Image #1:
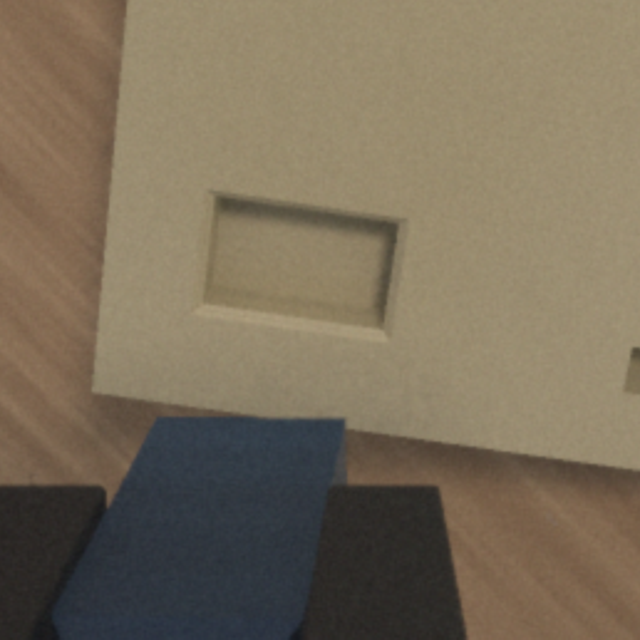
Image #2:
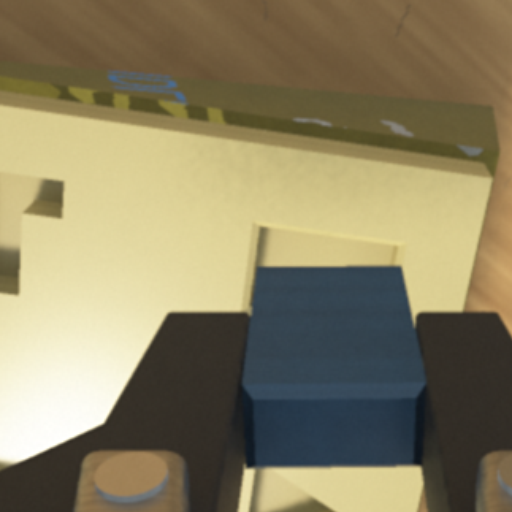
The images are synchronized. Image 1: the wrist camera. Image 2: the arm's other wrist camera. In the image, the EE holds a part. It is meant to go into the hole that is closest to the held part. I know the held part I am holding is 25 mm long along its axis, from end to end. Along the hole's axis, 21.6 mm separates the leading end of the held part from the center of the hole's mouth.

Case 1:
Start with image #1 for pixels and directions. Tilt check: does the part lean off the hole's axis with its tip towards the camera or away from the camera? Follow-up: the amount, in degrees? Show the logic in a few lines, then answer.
If it were straight, the part would be seen about 34° from end-on
It's seen about 32° from end-on
Its rear end leans 34 - 32 = 2° towards the camera, so its tip points away from the camera
Answer: away, 2°

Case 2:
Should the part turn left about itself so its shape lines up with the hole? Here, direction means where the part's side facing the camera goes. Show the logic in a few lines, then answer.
Across its tip, its midline runs from [174, 458] to [336, 460]
Matched to the hole, that would run from [174, 446] to [335, 471]
So it's rolled about 9° left
Answer: no

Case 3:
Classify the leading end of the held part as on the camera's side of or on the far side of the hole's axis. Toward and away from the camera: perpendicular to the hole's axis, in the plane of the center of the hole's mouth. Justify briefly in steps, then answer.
Image #1: tip at [255, 459], hole at [298, 267]
Image #2: tip at [329, 298], hole at [322, 279]
Let g be the gap along the axis, d the offset away from image #1's camera, and s the offset to the right in image #1
s ≈ 1.3 mm
In image #1 it looks 15.4 mm out along the axis: 0.43 g + 0.9 d - 0.01 s = 15.4
In image #2 it looks 2.0 mm out along the axis: 0.39 g - 0.88 d - 0.27 s = 2.0
Solving: g = 21.5 mm, d = 6.9 mm
Answer: far side

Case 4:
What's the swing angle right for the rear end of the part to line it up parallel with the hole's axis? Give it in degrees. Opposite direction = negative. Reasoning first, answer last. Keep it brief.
Tip at [255, 459]
10 mm back along its center line: [229, 535]
If it were straight, that would be at [231, 539]
The difference has a component of 3.5 px left
At about 13.95 px/mm, that's 3.5 / 13.95 = 0.3 mm
Its rear end leans asin(0.3 / 10) = 2° that way, so its tip points right
Answer: 2
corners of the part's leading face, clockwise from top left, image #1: [172, 421], [335, 422], [337, 496], [176, 494]
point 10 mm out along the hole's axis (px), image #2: [322, 311]
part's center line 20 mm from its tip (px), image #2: [333, 400]
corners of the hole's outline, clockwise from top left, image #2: [259, 228], [399, 248], [383, 328], [248, 309]
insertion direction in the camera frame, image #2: [-0.01, -0.37, 0.93]
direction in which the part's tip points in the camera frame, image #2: [-0.02, -0.41, 0.91]
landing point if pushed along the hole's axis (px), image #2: [328, 229]
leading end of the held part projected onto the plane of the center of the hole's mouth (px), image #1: [292, 332]

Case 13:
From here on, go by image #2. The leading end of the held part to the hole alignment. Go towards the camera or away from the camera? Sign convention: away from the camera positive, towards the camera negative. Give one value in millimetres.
6.9

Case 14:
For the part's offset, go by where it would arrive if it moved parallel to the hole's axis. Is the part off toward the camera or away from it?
toward
